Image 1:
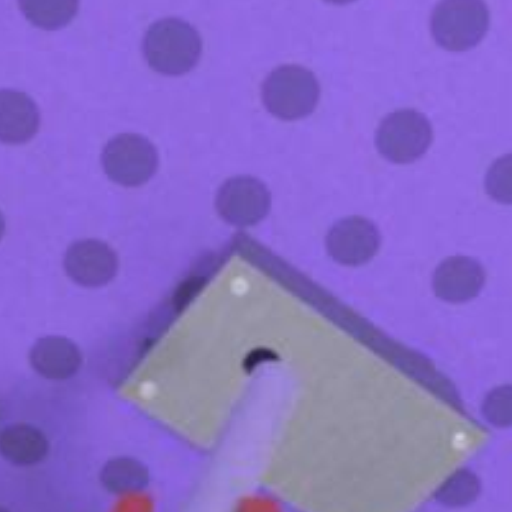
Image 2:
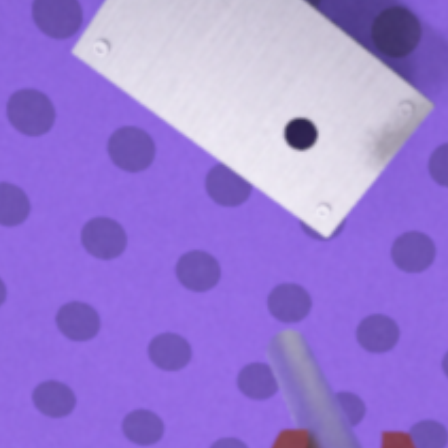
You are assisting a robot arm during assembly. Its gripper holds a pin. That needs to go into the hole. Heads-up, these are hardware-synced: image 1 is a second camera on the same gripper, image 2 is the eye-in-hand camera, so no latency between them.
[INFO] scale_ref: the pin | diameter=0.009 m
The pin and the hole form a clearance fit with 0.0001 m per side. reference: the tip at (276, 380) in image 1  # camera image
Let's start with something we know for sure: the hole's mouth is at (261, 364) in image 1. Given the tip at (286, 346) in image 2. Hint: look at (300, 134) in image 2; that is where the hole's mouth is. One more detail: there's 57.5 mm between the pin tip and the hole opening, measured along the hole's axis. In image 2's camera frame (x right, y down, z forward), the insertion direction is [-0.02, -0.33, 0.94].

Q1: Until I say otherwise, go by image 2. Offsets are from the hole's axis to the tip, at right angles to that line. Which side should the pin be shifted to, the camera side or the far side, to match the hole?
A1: The camera side, 30.8 mm.
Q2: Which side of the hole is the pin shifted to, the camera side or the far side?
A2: The far side, 30.8 mm.
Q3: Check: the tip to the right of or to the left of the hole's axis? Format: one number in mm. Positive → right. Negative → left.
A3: +7.2
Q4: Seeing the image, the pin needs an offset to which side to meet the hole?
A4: The left
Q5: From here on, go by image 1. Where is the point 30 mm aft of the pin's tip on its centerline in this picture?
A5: (225, 482)
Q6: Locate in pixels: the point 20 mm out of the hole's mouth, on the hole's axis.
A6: (264, 411)
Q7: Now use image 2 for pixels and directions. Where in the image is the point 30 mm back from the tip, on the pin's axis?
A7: (322, 424)
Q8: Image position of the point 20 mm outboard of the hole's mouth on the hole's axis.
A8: (295, 154)
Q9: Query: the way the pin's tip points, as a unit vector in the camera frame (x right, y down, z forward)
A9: [-0.32, -0.32, 0.89]
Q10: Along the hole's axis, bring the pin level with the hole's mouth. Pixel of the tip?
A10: (303, 246)
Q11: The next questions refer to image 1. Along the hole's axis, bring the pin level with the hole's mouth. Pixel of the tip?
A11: (263, 243)
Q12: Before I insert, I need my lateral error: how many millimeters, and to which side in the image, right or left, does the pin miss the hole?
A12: 2.7 mm, right
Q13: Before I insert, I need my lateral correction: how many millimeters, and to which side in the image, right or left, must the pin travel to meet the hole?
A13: 2.7 mm, left
